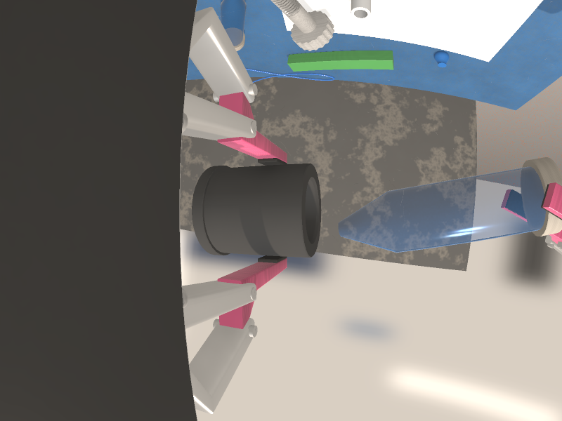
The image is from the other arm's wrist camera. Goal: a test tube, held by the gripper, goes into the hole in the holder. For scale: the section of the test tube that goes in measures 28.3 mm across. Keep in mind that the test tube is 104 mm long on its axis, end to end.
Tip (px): (340, 229)
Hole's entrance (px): (312, 210)
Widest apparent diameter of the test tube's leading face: 15 px
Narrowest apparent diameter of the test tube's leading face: 4 px
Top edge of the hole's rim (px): (313, 179)
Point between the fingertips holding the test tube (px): (524, 196)
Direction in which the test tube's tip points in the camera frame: [-0.88, 0.15, 0.46]
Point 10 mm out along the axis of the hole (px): (333, 210)
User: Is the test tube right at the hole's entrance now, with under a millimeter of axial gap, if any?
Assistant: No
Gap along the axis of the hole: 13.6 mm
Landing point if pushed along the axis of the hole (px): (312, 228)
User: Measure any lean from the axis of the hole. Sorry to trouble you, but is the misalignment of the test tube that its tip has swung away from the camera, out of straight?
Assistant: Yes
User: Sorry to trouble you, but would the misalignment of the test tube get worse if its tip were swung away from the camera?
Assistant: Yes
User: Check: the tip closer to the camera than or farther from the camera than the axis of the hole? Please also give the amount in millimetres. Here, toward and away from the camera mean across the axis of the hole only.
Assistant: Can't tell exactly from this view: probably between 6.0 mm closer and 5.0 mm farther. I'd look again from closer, or from another side.
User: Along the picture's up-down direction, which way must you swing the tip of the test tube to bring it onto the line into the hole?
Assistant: Upward
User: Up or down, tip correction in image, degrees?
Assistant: Up 8°
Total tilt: 13°
